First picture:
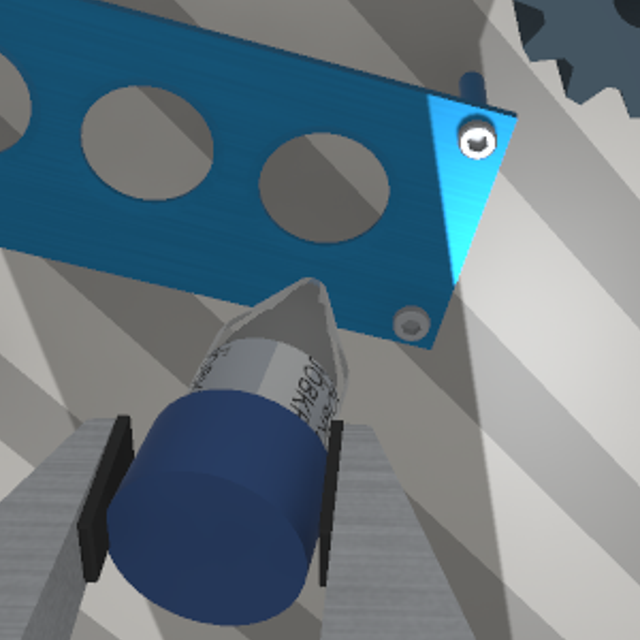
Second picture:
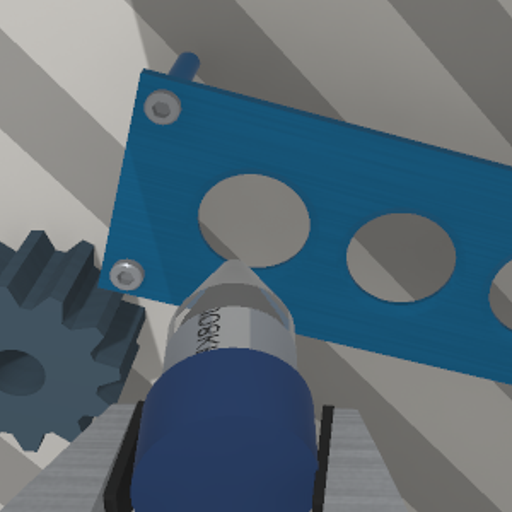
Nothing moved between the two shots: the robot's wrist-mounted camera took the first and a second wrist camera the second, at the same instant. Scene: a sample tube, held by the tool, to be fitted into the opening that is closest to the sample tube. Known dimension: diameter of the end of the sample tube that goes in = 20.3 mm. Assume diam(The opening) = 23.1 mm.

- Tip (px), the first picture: x=311, y=290
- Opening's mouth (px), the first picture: x=323, y=194
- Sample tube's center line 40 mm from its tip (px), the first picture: x=231, y=485
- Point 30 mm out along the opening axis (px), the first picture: x=305, y=299
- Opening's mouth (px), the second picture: x=252, y=226
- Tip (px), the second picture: x=233, y=271
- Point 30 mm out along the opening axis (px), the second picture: x=226, y=319
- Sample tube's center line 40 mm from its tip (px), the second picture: x=228, y=433
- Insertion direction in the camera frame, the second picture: [-0.01, -0.40, 0.92]
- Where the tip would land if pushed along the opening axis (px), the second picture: x=252, y=207
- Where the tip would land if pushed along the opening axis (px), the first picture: x=323, y=215
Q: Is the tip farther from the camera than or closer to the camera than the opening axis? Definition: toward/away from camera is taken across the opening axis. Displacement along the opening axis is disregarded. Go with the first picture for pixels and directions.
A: Farther
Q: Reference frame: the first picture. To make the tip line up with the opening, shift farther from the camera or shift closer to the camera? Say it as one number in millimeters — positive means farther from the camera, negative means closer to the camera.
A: -4.4
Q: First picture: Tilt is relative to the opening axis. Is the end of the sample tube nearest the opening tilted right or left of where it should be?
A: right
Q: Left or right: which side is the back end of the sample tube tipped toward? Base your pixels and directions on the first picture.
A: Left
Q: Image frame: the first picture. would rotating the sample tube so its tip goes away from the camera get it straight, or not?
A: yes
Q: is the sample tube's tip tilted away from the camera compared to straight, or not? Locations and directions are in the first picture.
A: no
